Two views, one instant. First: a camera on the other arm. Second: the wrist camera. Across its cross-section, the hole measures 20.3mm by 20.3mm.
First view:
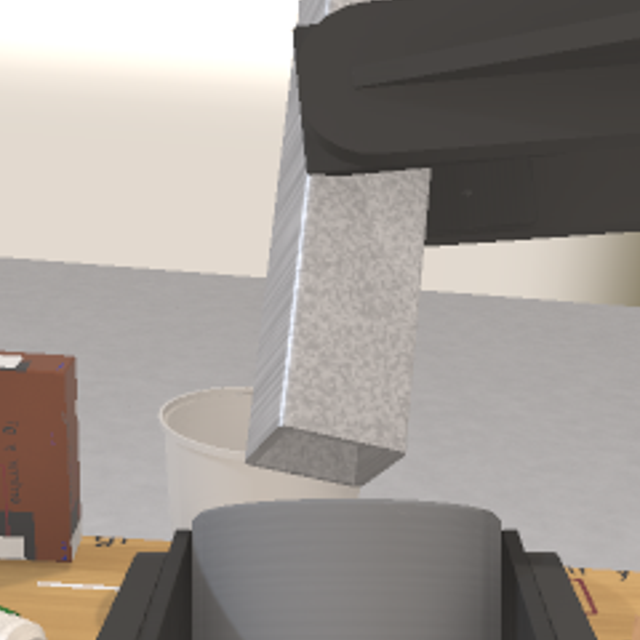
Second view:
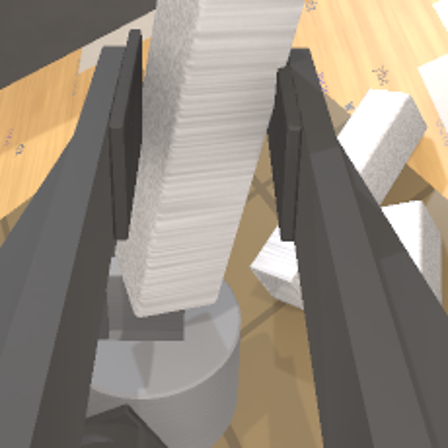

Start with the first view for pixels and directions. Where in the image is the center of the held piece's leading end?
(322, 458)

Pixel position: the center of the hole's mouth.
(327, 517)

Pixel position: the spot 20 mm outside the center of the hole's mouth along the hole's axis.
(327, 382)

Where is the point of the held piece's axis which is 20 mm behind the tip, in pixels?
(335, 337)

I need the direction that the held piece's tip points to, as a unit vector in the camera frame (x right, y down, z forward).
[-0.09, 0.98, -0.20]

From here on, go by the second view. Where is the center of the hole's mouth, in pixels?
(142, 306)

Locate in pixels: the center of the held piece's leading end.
(165, 275)

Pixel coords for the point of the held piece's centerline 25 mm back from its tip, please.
(181, 202)

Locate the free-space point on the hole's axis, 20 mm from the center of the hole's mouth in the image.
(139, 245)

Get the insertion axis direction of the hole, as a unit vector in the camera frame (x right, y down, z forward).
[-0.01, 0.85, 0.53]

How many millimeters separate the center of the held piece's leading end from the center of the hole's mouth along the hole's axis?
9.7 mm

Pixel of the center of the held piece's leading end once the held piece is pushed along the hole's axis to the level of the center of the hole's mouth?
(165, 304)

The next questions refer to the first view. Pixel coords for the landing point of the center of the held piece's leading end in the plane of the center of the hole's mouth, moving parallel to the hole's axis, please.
(322, 521)

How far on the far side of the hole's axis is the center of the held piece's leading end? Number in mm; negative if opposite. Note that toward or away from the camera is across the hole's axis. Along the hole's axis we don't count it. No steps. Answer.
5.6

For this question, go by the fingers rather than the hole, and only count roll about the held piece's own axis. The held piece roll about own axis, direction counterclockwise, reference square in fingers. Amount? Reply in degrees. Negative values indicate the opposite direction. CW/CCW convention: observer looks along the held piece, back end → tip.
20

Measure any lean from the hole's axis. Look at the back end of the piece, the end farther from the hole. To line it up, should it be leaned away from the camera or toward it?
Toward it

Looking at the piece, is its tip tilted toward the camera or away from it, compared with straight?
toward

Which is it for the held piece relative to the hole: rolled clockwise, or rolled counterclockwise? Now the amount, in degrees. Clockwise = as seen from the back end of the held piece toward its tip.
20° counterclockwise

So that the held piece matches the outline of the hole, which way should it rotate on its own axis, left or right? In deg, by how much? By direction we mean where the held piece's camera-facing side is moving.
20° left

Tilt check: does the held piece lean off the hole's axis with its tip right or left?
Left

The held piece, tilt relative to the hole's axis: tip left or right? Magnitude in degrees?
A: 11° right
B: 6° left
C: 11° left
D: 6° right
B
